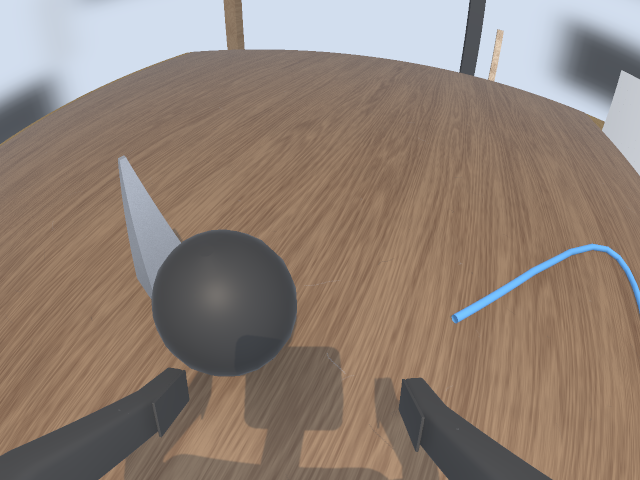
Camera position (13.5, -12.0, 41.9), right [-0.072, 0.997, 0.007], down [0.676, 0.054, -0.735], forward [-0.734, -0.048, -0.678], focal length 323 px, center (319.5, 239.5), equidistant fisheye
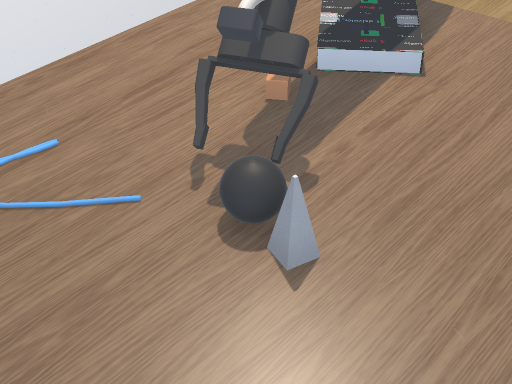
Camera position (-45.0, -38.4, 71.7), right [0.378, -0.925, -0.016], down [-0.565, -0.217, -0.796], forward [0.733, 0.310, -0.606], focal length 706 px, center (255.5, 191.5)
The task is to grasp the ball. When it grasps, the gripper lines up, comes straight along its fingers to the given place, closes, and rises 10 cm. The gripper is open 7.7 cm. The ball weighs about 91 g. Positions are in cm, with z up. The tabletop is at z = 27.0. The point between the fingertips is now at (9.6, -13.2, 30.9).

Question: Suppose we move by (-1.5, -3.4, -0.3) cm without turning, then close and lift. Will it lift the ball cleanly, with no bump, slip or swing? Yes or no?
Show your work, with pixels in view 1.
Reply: Open fingertips: (131, 340) and (308, 356)
Their height above the table: 3.6 cm
Way in: clear.
The fingers overlap it by 1.0 cm from their tips.
They meet a corner or a slope.
That's too steep for friction to hold.
Answer: No
